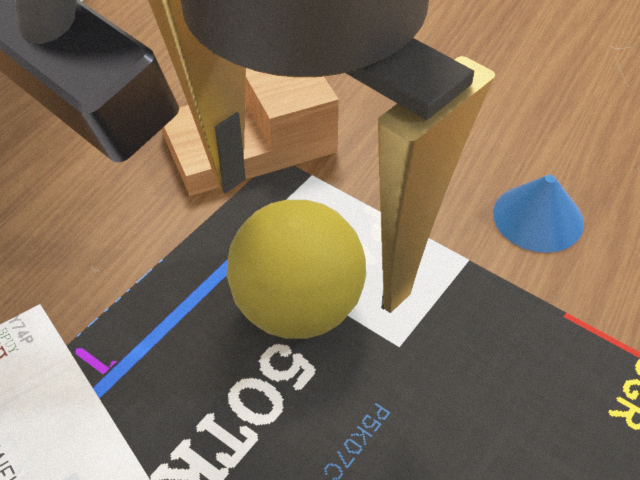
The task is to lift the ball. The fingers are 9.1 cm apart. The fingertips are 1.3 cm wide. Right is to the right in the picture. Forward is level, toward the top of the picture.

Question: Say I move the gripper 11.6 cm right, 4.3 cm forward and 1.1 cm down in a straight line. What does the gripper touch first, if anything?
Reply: Nothing
